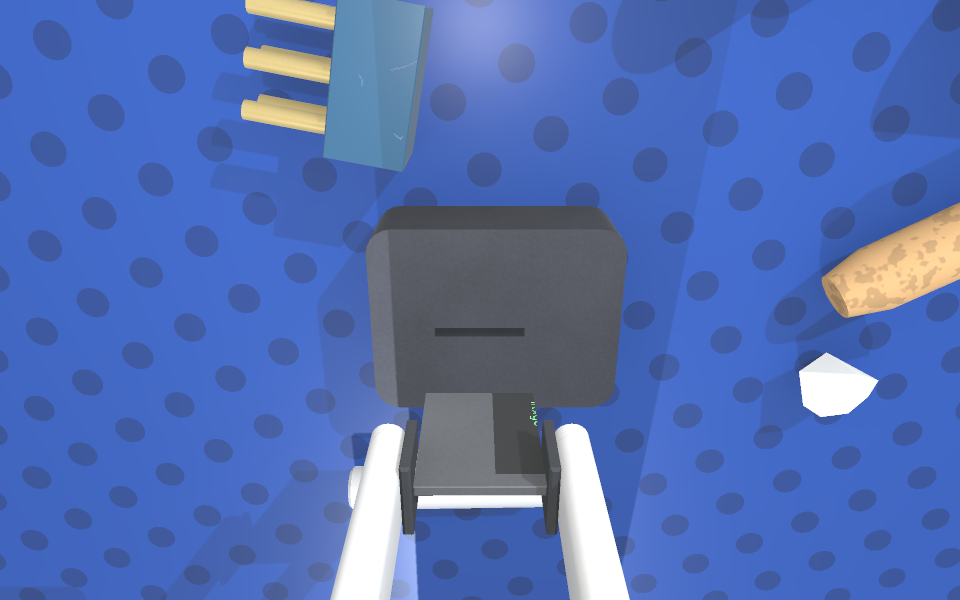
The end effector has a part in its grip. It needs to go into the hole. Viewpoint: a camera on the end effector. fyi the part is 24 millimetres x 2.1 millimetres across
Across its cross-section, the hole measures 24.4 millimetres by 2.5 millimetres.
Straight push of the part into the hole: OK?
Yes. It's lined up and straight, so guide it straight in.
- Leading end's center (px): (479, 396)
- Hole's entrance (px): (479, 332)
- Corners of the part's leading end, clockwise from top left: (426, 392), (533, 392), (532, 400), (426, 400)
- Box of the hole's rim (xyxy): [434, 328, 524, 336]
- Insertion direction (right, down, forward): [0.00, -0.40, 0.92]
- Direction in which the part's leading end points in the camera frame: [0.00, -0.40, 0.92]
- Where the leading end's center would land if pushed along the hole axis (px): (479, 332)
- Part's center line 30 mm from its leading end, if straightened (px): (479, 484)
